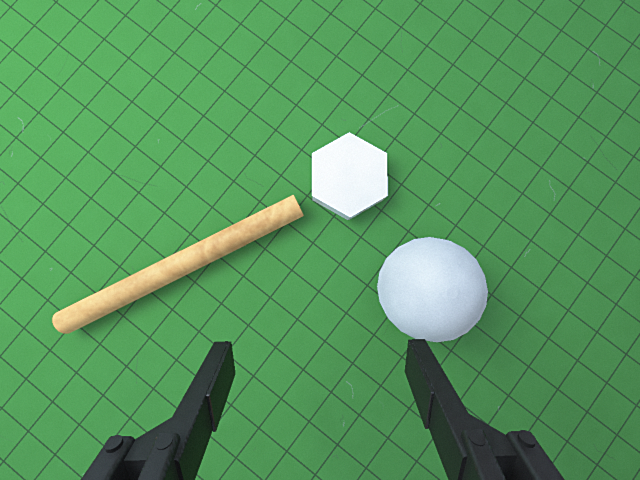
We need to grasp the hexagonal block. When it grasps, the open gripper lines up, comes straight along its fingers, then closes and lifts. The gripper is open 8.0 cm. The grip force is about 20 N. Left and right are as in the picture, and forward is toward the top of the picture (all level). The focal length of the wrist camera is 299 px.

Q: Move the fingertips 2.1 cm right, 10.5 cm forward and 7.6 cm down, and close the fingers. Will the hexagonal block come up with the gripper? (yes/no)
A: yes
